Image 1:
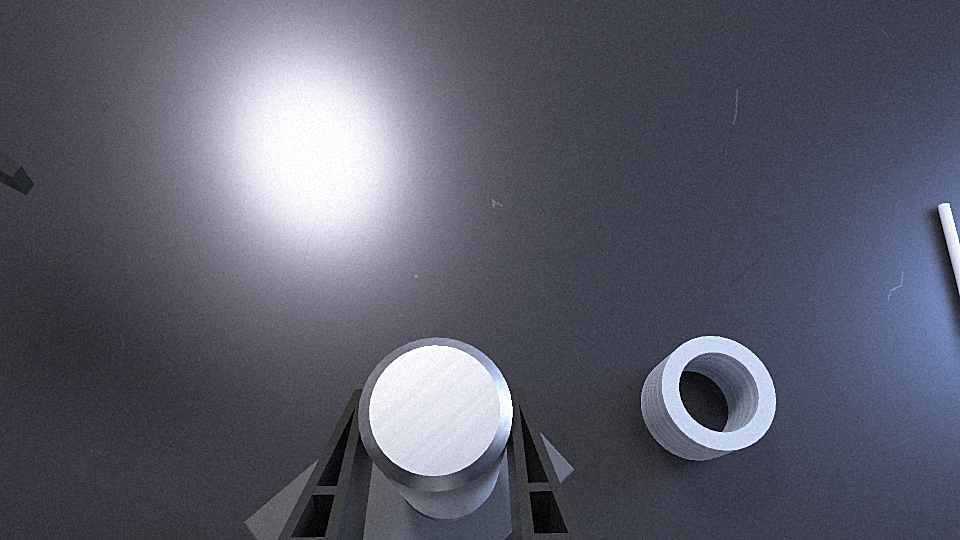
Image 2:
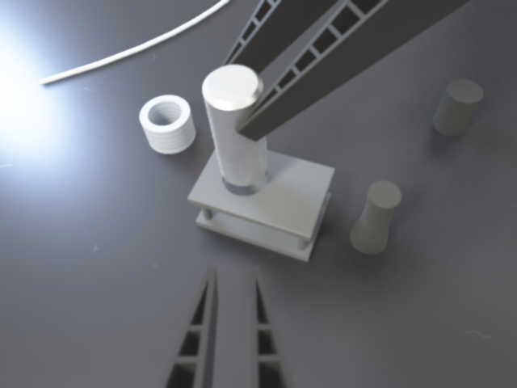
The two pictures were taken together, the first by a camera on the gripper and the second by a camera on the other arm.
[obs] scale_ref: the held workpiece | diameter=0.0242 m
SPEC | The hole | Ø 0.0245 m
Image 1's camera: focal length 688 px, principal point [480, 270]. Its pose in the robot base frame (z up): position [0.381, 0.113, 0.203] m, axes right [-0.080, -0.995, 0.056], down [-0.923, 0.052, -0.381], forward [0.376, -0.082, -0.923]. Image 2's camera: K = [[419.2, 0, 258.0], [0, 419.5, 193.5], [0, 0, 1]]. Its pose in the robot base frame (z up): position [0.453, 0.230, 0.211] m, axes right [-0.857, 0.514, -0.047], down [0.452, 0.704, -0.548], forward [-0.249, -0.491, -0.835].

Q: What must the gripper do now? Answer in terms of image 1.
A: Tilt the held workpiece's upper end 3° to the right, pivoting on its leading end. Then slide it straight in.
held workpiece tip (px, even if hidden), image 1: [447, 464]
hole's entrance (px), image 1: [446, 468]
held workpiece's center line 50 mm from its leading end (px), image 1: [437, 421]
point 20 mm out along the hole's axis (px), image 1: [447, 458]
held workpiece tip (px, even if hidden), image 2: [244, 168]
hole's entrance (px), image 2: [245, 176]
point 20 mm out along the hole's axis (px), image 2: [242, 153]
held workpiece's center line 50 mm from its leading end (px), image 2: [234, 101]
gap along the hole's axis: 8 mm
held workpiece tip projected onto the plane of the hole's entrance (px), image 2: [245, 176]
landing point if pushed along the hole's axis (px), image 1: [446, 468]
